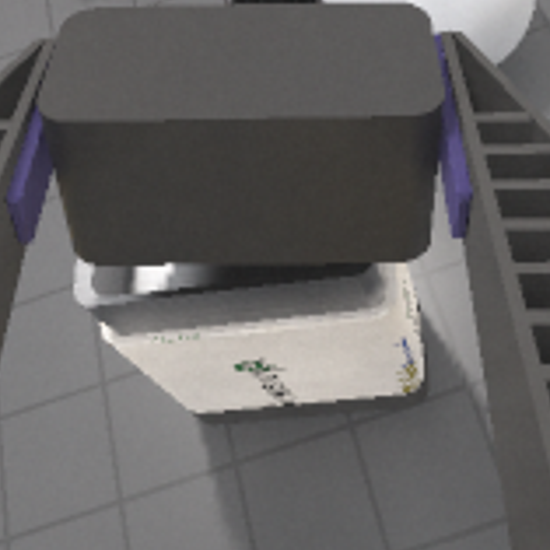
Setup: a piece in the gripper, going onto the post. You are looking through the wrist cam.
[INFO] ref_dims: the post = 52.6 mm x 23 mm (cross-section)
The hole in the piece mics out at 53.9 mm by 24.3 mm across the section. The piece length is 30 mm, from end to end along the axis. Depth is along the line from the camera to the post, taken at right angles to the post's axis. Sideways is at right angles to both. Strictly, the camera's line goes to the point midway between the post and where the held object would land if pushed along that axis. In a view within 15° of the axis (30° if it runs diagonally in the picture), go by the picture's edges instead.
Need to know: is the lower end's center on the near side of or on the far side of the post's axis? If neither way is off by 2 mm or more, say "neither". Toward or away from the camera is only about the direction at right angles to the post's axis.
Near side

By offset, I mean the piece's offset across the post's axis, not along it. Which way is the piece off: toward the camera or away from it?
Toward the camera, 4.4 mm.

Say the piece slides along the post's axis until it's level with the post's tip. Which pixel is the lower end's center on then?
(265, 224)

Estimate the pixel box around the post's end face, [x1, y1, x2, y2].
[72, 148, 376, 308]

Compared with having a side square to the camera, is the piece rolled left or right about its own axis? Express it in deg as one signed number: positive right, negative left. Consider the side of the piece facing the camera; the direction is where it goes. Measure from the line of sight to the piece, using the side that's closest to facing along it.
-5

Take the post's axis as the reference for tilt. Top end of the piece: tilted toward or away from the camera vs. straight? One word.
away

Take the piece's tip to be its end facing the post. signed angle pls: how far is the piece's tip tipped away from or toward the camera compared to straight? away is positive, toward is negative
-11°

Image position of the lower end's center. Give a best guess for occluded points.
(252, 201)

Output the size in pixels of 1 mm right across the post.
5.8

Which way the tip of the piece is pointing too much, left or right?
It points too much to the left.

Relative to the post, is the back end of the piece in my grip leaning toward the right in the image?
Yes

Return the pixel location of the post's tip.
(220, 227)

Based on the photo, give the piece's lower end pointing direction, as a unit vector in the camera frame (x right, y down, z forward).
[0.04, 0.79, 0.61]

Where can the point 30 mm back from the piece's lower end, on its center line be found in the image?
(241, 57)
